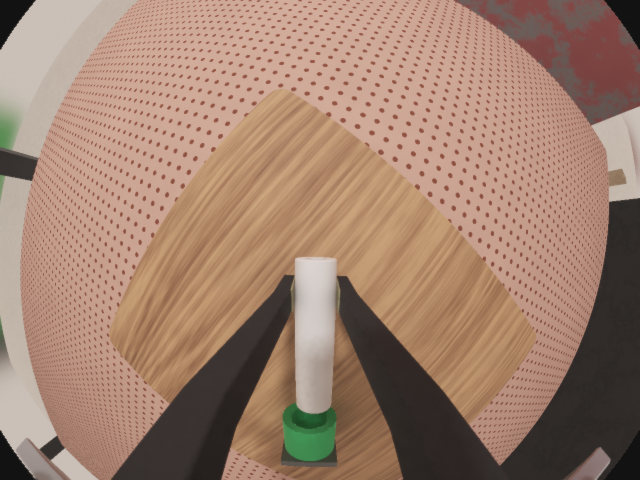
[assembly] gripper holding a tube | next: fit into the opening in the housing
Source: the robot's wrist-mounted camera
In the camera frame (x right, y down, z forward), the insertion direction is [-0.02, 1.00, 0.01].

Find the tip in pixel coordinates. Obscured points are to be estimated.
x=313, y=402

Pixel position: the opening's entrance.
x=309, y=415

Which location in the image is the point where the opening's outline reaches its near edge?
x=309, y=427

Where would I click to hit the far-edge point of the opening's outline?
x=309, y=405

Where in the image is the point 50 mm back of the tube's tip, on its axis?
x=314, y=333

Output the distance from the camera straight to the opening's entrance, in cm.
15.9 cm

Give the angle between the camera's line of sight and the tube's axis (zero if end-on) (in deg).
49°

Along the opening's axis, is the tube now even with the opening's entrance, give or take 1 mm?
no

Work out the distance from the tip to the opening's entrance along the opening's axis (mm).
9.7 mm

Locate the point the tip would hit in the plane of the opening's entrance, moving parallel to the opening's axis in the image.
x=313, y=413

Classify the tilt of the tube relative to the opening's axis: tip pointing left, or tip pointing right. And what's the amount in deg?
0°

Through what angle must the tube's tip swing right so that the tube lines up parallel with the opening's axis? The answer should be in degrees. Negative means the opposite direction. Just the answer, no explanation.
0

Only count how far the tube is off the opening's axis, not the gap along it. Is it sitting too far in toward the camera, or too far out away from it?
Too far out away from it

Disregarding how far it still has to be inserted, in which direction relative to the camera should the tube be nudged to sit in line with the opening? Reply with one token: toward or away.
toward

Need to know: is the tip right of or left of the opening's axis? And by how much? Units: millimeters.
right, 2.6 mm

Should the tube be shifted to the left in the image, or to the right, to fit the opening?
It should be shifted to the left.

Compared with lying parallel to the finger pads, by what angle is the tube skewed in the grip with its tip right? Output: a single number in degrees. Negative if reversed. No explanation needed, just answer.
0

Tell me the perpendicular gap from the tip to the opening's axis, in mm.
3.8 mm
